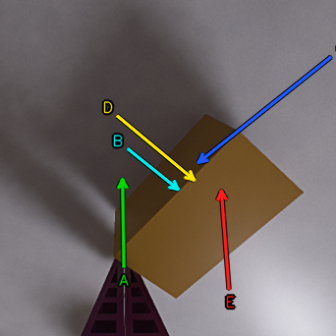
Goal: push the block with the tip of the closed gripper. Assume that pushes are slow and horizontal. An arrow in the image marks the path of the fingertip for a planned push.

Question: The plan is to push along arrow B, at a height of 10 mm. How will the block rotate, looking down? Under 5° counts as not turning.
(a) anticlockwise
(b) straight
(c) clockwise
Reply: b
